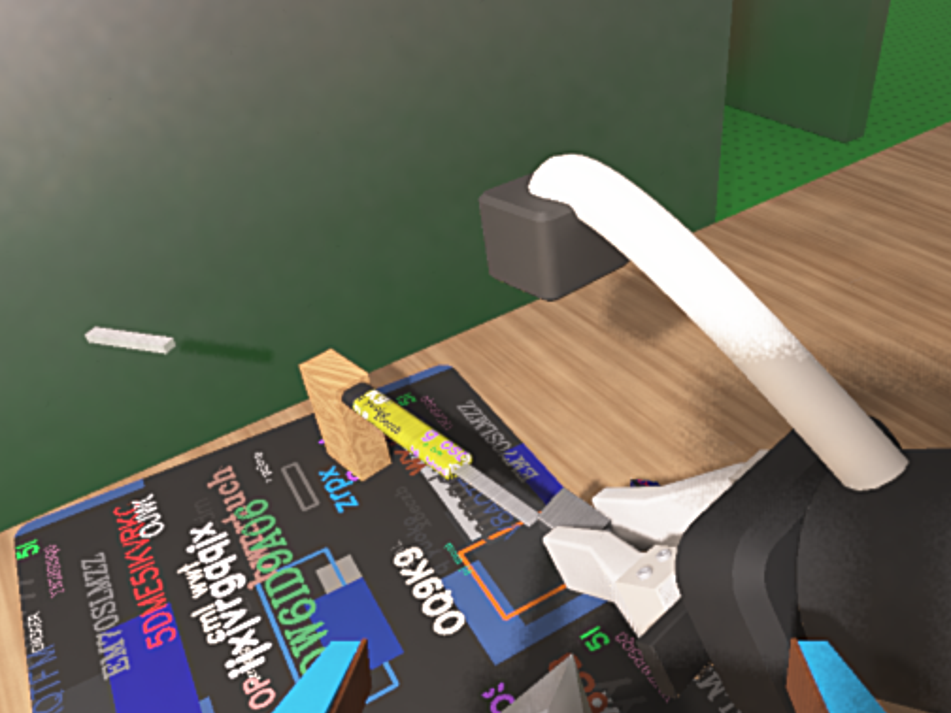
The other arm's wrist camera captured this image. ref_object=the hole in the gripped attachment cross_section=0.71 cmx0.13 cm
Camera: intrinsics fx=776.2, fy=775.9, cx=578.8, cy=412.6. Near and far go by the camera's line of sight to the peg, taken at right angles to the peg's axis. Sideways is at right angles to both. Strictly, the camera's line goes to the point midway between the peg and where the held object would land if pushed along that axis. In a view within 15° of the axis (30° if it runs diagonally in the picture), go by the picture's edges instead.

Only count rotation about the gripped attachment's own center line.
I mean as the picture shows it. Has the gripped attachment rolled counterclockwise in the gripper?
Yes
